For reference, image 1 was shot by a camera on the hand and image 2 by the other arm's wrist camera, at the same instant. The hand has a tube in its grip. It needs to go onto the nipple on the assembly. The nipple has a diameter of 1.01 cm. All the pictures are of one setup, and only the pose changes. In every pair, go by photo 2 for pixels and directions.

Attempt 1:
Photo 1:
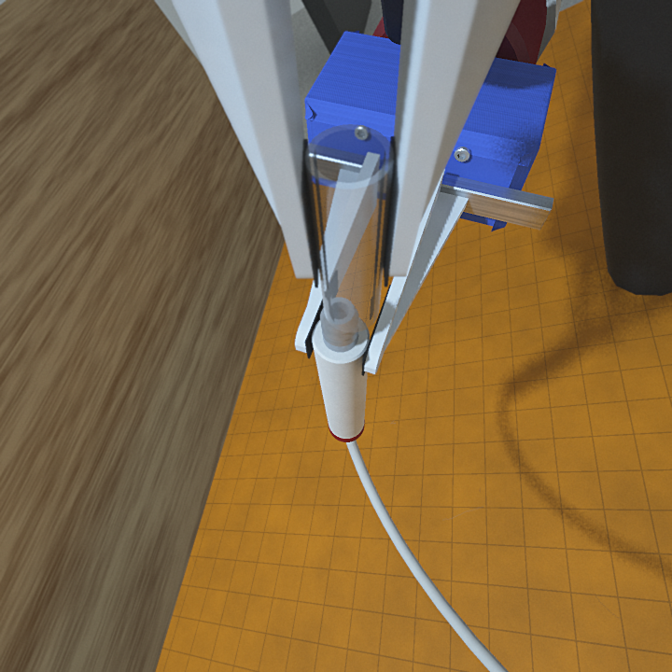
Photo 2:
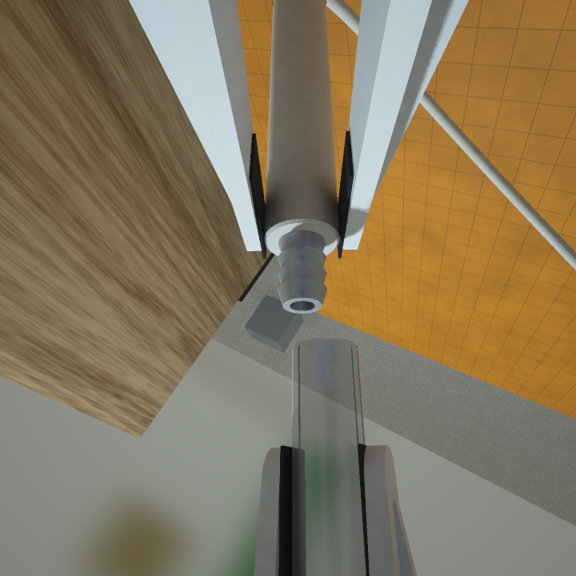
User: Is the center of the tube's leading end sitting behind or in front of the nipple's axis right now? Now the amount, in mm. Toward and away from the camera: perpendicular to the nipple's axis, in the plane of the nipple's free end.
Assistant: behind, 3 mm

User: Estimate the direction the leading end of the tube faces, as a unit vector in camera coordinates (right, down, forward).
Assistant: [0.00, -0.90, 0.43]

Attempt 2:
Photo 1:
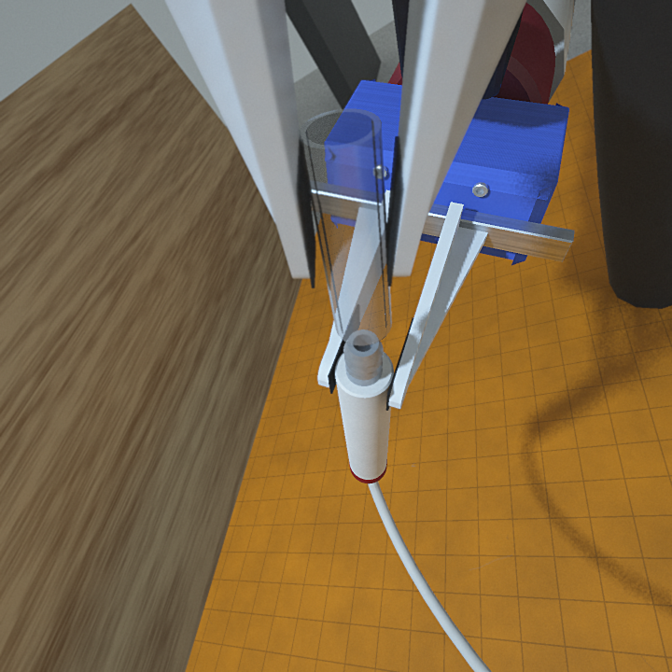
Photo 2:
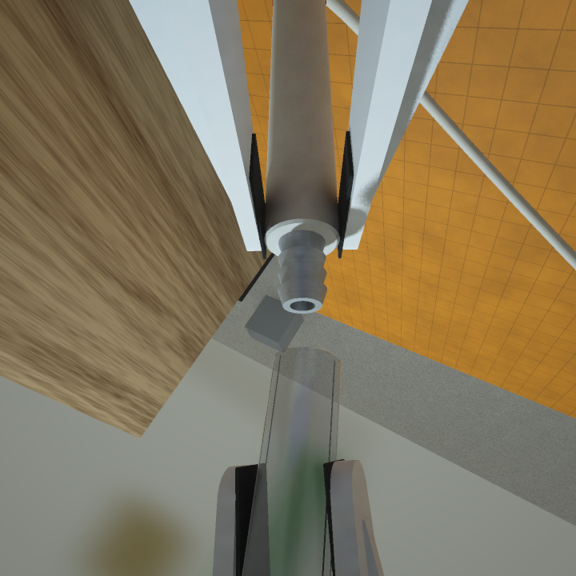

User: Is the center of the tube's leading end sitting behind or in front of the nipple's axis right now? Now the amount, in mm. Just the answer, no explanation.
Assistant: behind, 1 mm

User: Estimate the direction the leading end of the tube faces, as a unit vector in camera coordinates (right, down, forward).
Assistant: [0.12, -0.83, 0.54]

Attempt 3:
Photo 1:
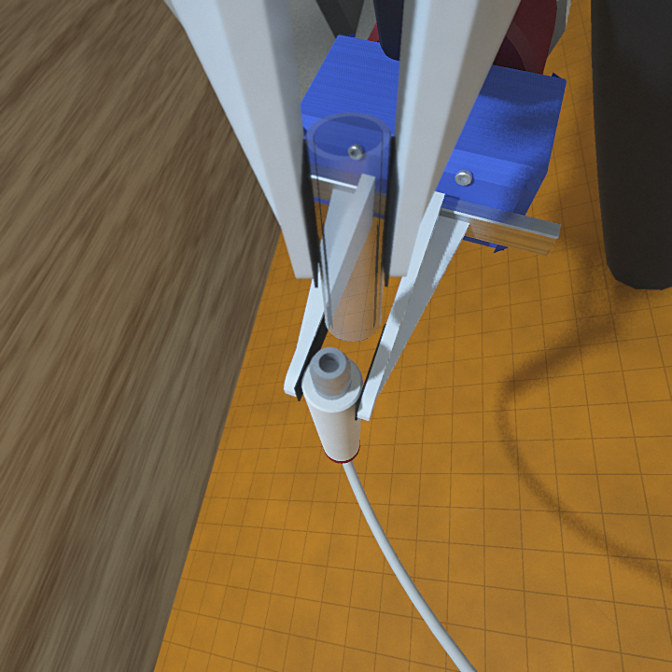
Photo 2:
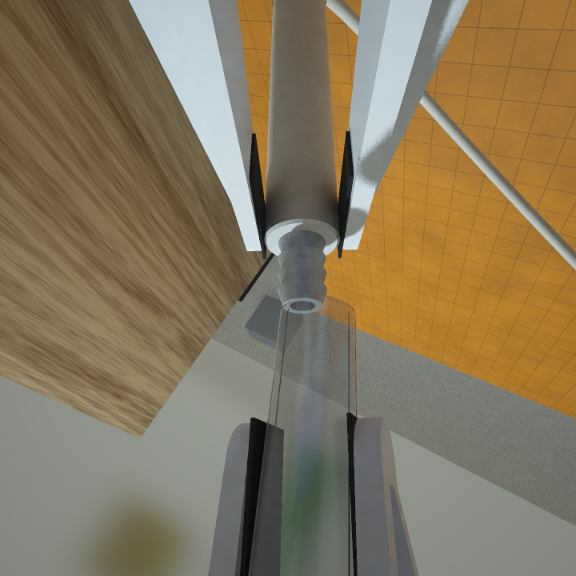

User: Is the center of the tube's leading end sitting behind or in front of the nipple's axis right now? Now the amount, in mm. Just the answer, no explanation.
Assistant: in front, 10 mm

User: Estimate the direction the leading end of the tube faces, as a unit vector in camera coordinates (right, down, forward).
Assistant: [0.09, -0.80, 0.60]

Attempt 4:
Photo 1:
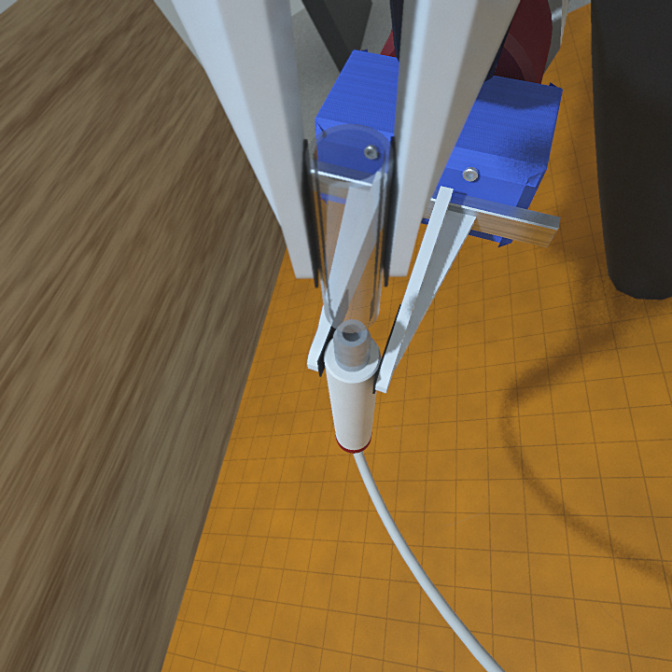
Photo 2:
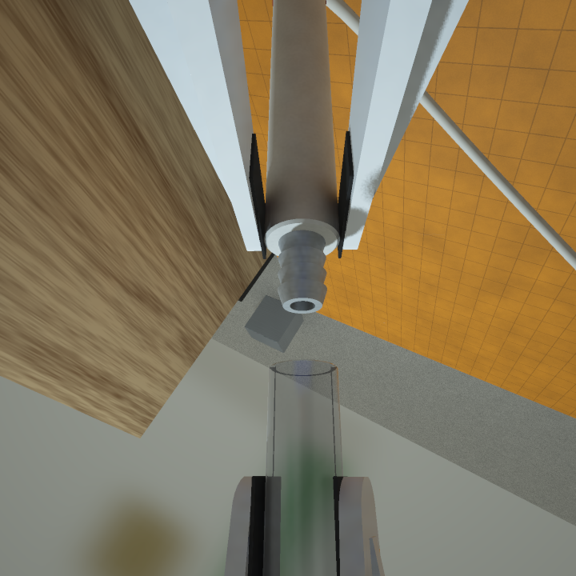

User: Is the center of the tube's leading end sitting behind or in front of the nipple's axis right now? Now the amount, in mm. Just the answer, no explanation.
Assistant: 0 mm

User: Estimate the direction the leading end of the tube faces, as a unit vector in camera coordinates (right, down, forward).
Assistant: [0.01, -0.90, 0.44]
